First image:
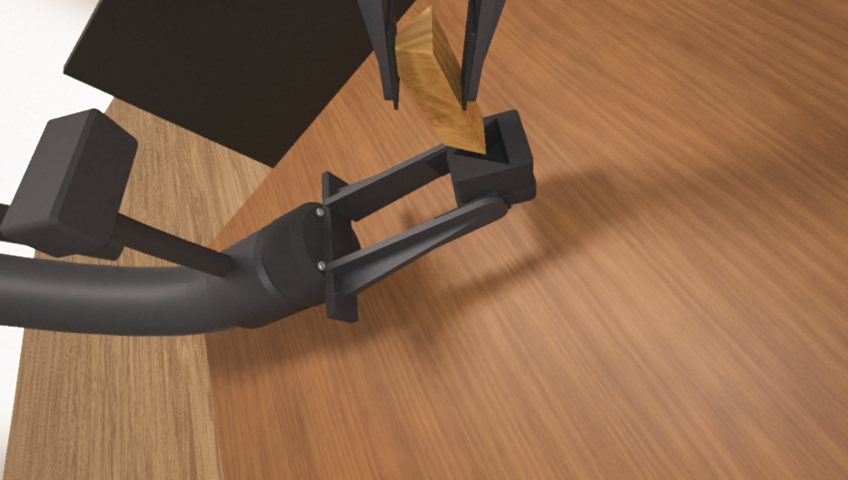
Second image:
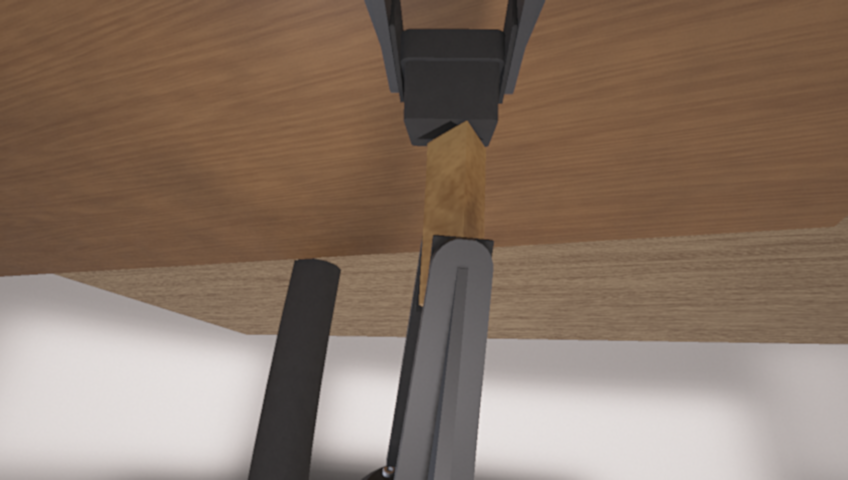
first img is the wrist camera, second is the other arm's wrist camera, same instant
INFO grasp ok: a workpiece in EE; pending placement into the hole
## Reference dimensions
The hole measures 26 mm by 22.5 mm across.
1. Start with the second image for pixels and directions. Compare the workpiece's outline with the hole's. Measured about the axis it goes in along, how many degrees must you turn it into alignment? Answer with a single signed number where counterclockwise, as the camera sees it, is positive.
+8.1 degrees
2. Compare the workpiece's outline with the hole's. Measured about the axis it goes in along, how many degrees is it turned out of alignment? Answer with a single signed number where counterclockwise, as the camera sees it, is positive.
-8.1 degrees
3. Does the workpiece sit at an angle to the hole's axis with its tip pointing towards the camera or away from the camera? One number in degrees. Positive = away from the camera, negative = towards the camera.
11.4
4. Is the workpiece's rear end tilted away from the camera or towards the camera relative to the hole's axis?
towards
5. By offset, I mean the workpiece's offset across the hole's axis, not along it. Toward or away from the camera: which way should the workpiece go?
Away from the camera
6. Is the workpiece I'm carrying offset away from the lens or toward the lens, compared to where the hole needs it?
It's offset toward the lens.
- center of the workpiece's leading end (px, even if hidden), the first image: (471, 138)
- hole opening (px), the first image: (486, 144)
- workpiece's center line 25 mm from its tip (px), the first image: (450, 101)
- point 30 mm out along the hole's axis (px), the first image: (478, 93)
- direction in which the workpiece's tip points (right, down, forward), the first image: [0.40, 0.35, 0.85]
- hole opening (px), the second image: (450, 134)
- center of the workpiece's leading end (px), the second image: (460, 136)
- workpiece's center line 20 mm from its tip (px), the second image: (458, 192)
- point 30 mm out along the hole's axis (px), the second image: (447, 218)
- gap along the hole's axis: 0.0023 m
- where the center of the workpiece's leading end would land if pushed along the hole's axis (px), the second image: (460, 130)
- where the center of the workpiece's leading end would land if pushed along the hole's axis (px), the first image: (471, 141)
